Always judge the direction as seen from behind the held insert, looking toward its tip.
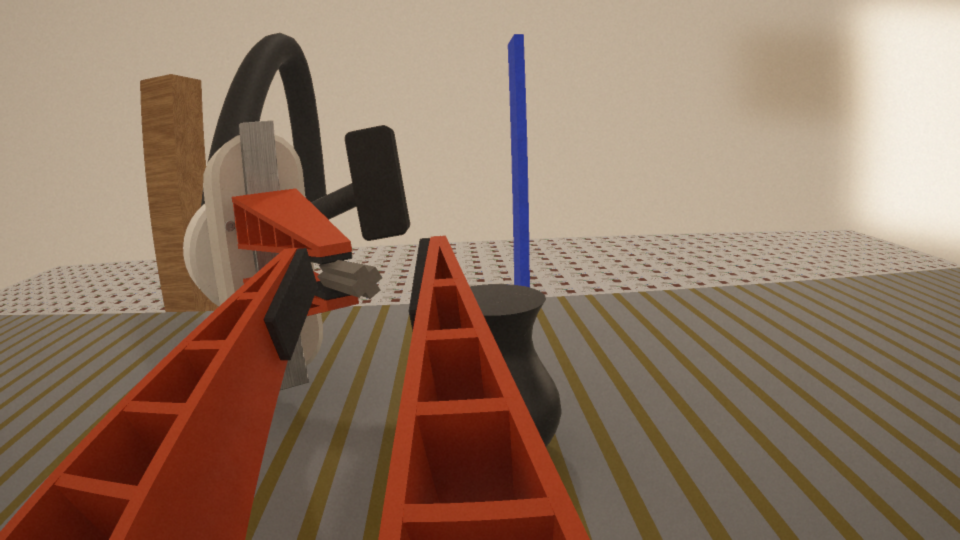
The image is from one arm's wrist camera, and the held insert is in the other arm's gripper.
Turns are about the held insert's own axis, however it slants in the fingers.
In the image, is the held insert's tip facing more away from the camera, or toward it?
Toward
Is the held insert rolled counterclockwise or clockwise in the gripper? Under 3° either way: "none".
Clockwise
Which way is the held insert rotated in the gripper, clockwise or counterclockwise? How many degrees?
27° clockwise
